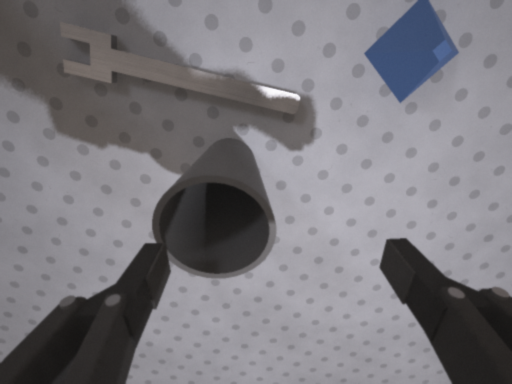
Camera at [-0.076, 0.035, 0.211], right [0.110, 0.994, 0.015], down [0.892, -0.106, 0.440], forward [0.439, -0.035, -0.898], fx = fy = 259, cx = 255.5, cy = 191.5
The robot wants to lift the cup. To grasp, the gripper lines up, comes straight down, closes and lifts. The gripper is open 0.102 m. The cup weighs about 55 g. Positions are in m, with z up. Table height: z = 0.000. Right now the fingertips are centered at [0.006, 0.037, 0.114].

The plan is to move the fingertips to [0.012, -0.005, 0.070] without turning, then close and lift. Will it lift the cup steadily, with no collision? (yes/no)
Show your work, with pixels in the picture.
Open fingertips: [125, 226] and [284, 223]
Their height above the table: 0.070 m
Way in: clear.
The fingers overlap it by 0.033 m from their tips.
Width at the pads: 0.056 m
Once gripped, the pads press on it about 15° from head-on.
Weight: about 55 g
Center of mass: [224, 188], 0.018 m horizontally from the middle of where it's gripped
The pads can hold that.
Answer: yes

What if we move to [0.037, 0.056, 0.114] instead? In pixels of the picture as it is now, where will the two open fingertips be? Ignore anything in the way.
[219, 299] and [412, 295]

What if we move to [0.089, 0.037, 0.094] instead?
[208, 333] and [356, 330]

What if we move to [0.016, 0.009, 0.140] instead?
[89, 326] and [340, 321]

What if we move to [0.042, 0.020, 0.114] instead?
[155, 312] and [344, 308]

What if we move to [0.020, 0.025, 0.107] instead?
[156, 272] and [350, 268]

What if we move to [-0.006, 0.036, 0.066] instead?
[183, 190] and [347, 187]

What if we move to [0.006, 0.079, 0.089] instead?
[256, 219] and [438, 216]
